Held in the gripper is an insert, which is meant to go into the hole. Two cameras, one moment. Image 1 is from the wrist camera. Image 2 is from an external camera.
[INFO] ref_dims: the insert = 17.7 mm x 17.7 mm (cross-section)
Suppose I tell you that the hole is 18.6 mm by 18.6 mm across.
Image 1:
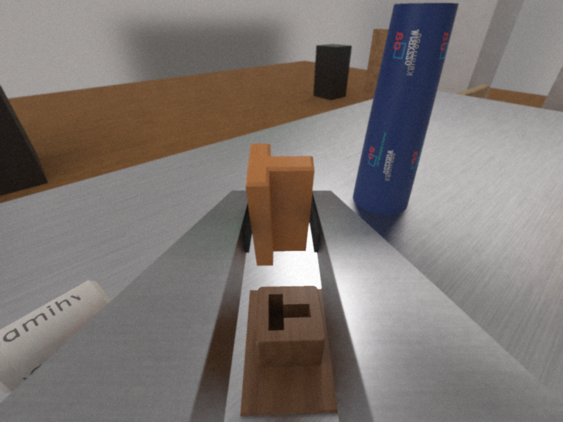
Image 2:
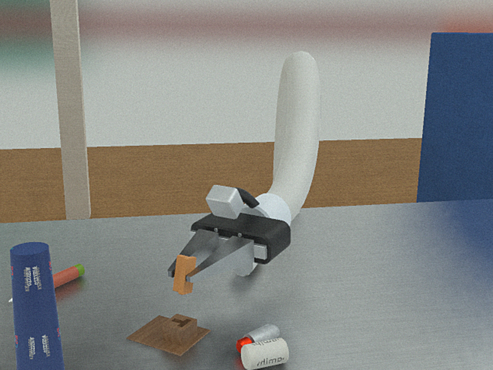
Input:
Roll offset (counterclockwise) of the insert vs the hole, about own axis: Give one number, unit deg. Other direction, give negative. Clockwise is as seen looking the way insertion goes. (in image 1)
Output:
-2
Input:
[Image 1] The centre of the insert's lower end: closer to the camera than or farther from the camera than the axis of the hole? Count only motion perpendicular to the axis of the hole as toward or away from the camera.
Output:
farther
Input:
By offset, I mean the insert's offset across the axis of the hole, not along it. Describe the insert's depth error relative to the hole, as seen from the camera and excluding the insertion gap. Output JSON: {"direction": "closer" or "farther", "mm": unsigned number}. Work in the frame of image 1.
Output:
{"direction": "farther", "mm": 1.5}
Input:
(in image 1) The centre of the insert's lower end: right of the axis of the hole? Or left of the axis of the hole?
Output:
left
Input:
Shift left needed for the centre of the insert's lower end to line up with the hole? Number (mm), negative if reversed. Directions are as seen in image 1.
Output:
-3.3
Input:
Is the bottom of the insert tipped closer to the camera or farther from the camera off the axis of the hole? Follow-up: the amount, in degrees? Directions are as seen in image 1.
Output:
farther, 14°
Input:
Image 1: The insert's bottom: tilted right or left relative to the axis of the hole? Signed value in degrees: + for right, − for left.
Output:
0
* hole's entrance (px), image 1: (289, 310)
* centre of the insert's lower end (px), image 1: (281, 245)
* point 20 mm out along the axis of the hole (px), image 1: (290, 280)
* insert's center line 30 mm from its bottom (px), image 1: (281, 188)
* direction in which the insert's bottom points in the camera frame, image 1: [0.01, 0.66, 0.75]
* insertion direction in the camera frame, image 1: [0.00, 0.82, 0.57]
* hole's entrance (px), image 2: (179, 321)
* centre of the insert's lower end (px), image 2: (180, 292)
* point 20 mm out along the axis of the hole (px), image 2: (179, 305)
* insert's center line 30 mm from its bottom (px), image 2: (184, 265)
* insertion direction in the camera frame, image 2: [-0.01, 0.97, 0.26]
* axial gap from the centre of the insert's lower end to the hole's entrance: 37.1 mm
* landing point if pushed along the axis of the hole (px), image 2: (181, 322)
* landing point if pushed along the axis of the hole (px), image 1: (282, 307)
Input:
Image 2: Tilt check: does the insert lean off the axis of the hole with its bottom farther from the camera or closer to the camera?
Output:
closer
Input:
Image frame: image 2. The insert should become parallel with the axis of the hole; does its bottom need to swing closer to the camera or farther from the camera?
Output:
farther
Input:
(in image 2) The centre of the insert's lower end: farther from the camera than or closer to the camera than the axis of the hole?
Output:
closer
